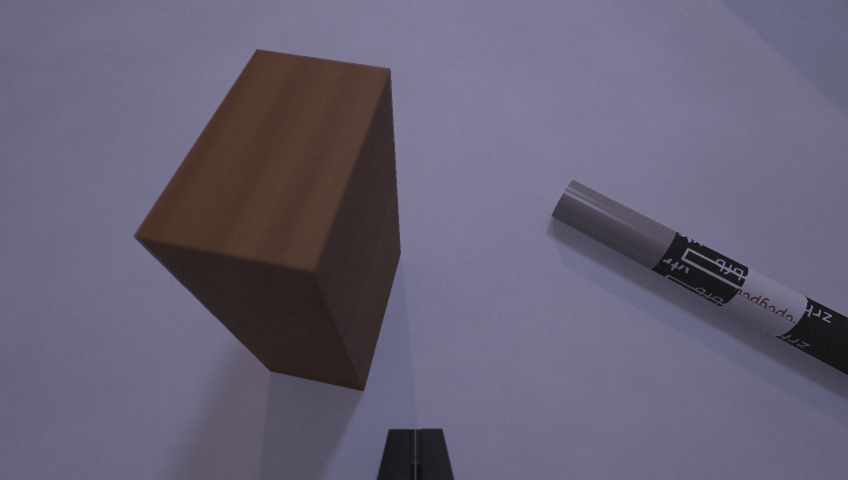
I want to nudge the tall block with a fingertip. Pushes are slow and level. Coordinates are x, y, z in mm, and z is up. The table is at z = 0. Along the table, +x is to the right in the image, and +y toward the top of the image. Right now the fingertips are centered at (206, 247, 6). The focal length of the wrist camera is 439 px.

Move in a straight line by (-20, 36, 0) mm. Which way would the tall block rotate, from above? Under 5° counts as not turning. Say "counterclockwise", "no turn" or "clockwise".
clockwise

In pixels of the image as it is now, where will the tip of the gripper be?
(354, 329)
